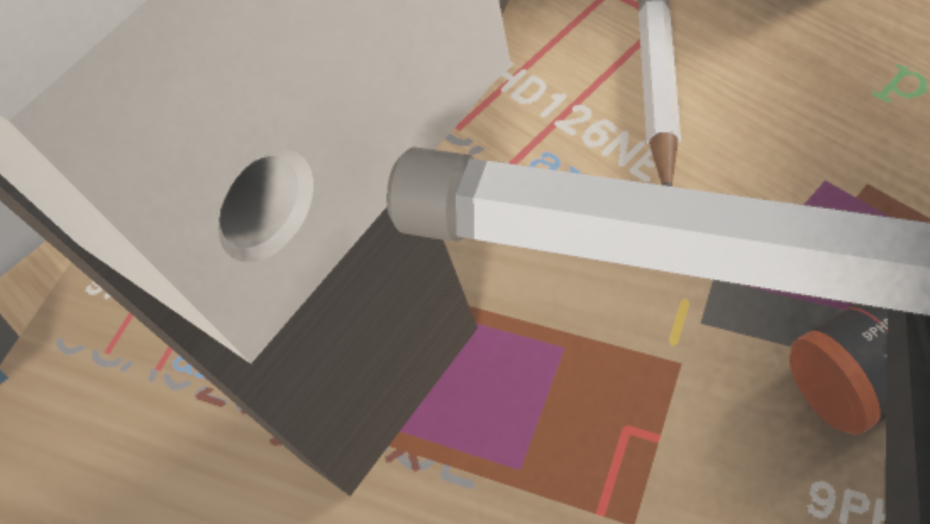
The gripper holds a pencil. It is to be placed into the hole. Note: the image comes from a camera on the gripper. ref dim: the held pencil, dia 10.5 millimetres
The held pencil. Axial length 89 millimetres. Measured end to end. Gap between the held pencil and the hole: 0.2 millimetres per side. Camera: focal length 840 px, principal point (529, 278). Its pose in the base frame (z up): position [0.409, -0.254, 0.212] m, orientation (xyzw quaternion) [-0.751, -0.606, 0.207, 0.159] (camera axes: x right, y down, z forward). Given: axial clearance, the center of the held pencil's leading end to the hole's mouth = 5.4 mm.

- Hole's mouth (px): (268, 207)
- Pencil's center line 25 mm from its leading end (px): (603, 220)
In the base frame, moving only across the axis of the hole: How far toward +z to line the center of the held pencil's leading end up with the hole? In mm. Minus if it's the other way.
9.1
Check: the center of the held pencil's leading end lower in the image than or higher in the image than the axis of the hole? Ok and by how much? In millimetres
9.3 mm higher
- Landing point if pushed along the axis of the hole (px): (368, 171)
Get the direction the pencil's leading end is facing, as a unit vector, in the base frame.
[-0.44, -0.90, -0.03]
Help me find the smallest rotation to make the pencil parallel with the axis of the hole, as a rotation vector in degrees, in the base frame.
[-1, 1, -19]
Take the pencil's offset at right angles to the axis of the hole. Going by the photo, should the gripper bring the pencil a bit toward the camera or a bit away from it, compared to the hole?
A bit toward the camera, 13.2 mm.
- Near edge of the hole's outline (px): (236, 192)
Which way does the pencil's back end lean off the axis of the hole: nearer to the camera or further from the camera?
Further
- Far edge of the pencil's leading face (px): (414, 198)
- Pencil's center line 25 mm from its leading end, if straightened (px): (575, 281)
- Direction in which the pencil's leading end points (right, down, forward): [-0.95, -0.17, 0.26]
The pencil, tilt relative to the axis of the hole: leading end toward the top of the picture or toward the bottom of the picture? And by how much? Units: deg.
18.0° down
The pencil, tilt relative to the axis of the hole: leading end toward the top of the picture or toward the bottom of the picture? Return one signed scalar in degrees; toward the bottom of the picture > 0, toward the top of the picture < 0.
18.0
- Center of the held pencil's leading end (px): (402, 189)
